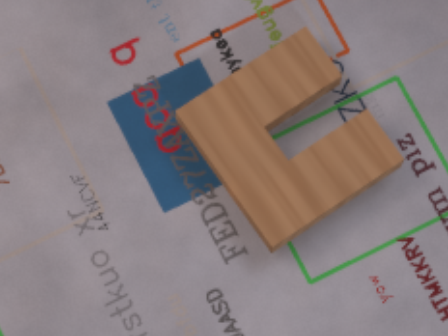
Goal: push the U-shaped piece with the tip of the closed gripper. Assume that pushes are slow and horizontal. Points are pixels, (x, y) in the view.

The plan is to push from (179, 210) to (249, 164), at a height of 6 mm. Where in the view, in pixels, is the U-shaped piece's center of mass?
(284, 141)

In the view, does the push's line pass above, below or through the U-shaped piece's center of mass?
Through it

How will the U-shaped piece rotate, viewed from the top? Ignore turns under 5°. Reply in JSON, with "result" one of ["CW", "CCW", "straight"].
{"result": "straight"}
